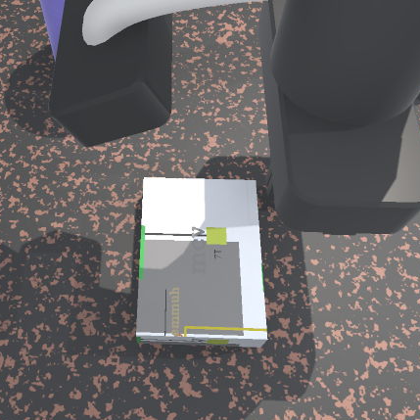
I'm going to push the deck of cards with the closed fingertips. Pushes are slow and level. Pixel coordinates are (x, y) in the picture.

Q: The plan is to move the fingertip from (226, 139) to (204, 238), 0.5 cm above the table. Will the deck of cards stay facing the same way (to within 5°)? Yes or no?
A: Yes
